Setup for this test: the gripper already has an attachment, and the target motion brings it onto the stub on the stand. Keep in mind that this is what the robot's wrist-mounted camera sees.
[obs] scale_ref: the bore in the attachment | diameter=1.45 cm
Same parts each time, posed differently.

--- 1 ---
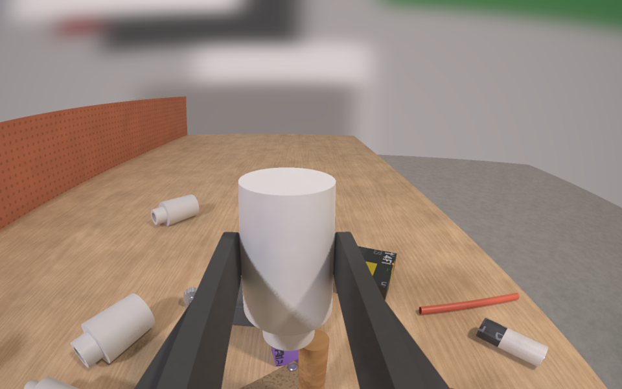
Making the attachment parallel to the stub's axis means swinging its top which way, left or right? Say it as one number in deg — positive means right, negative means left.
0

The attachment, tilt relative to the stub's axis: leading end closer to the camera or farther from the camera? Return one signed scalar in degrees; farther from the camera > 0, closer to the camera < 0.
0

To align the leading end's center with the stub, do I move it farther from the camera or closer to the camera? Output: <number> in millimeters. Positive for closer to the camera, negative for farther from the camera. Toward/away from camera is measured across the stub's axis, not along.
-1
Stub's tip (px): [314, 339]
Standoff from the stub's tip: 6 mm

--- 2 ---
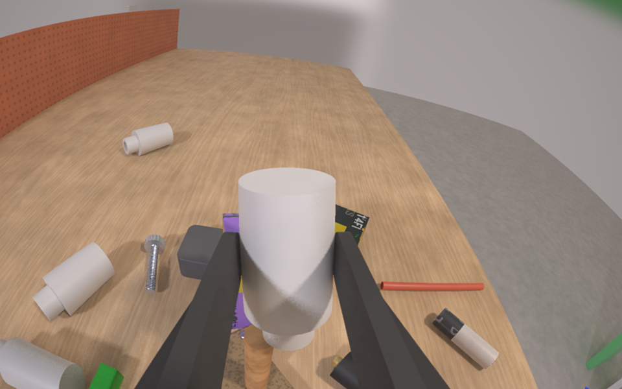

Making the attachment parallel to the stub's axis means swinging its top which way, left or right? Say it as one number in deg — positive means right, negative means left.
+9

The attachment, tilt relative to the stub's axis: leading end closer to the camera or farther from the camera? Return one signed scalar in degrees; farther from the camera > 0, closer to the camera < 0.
-15

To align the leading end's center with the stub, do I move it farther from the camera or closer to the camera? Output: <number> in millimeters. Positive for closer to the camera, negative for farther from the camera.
+2
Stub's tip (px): [259, 335]
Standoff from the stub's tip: 4 mm

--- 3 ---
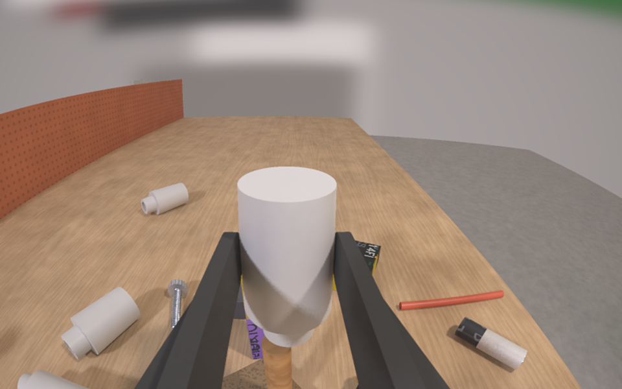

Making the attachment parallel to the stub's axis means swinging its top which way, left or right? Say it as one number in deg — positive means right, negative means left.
0

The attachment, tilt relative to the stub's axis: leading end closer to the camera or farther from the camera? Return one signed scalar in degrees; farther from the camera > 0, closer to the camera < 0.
0
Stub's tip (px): [276, 342]
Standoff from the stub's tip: 11 mm

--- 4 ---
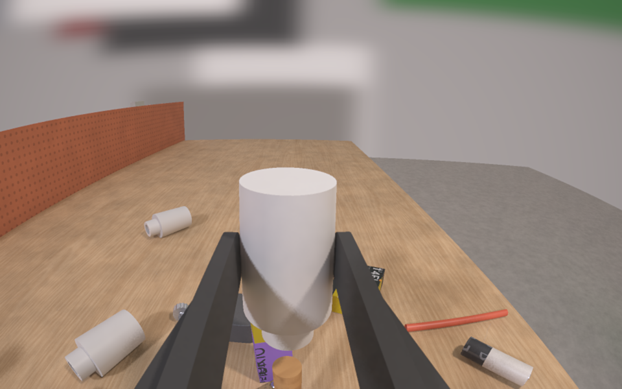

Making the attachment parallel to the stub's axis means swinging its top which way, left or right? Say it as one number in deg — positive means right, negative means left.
-1

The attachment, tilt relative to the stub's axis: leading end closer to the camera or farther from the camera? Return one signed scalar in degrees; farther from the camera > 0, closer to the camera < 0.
0

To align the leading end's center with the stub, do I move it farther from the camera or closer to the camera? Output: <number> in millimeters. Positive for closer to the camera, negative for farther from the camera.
+3
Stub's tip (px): [287, 366]
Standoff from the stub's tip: 21 mm

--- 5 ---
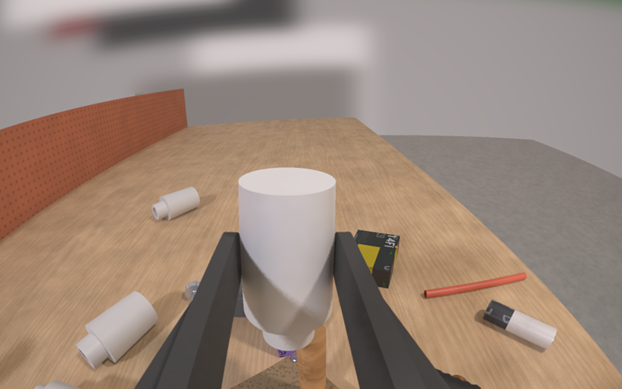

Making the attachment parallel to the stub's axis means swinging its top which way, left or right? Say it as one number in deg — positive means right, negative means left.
-4

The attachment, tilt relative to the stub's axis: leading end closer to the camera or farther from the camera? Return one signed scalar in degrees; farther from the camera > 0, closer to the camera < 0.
-3

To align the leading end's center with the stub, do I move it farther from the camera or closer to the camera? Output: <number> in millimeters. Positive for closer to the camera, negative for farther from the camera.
0
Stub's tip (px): [310, 332]
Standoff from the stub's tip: 1 mm

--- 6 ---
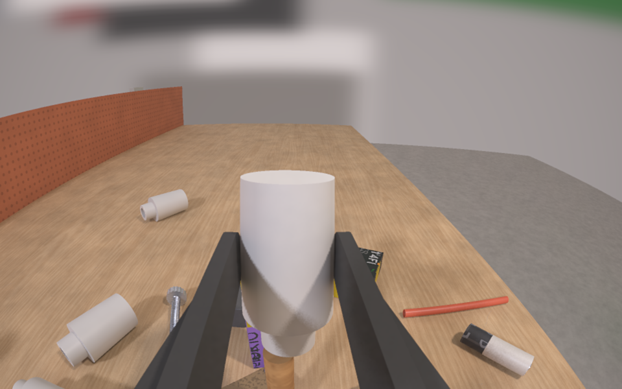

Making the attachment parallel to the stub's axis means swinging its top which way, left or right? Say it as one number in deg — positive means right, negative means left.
-1

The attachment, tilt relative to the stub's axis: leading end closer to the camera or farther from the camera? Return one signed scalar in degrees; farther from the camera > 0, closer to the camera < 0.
-10

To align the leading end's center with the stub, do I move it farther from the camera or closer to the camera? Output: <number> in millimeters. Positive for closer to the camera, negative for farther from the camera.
-2
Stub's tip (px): [278, 351]
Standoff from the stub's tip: 11 mm

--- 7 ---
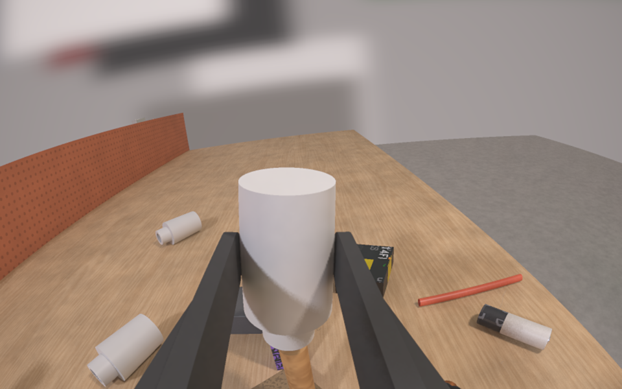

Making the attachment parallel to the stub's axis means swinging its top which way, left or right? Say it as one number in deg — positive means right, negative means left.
-7

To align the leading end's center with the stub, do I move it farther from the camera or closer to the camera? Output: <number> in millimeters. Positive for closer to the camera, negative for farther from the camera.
-5
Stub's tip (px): [292, 344]
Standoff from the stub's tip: 14 mm

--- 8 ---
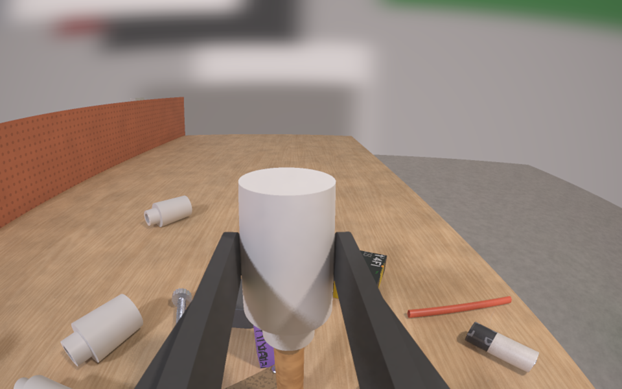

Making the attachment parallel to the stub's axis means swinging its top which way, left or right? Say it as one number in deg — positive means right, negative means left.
0

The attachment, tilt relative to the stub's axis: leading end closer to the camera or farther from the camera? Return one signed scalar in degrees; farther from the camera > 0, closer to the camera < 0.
0

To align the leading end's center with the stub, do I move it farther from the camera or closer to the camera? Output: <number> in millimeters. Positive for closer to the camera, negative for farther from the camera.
0
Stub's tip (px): [288, 343]
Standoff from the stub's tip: 7 mm
